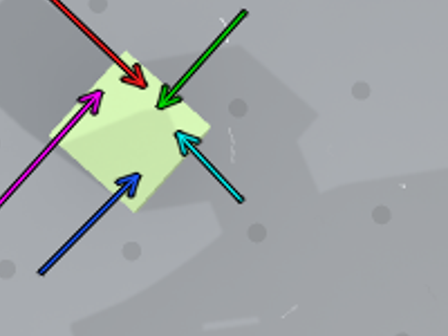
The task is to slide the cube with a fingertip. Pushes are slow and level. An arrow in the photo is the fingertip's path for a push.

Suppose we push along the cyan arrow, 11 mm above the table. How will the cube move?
It slides, and turns counterclockwise by about 35° (seen from above).
